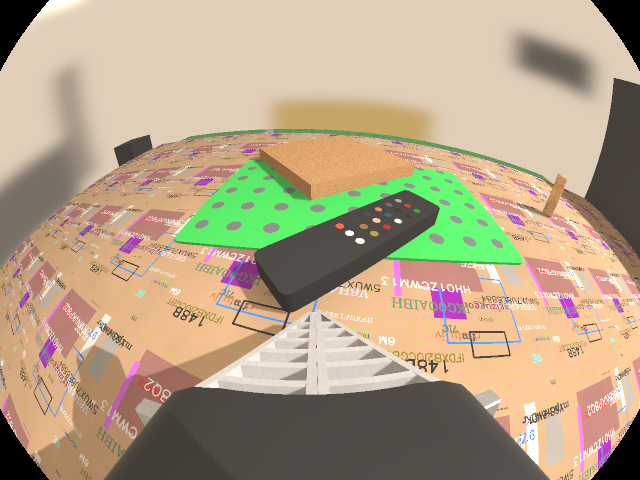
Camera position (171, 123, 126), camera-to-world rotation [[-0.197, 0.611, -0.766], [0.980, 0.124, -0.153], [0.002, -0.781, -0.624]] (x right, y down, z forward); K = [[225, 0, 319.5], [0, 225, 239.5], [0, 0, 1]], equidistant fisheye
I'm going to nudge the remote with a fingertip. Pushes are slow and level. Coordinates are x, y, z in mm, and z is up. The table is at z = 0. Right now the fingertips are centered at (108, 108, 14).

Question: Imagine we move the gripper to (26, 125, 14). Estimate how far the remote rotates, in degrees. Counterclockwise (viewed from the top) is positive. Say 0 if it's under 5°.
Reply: -14
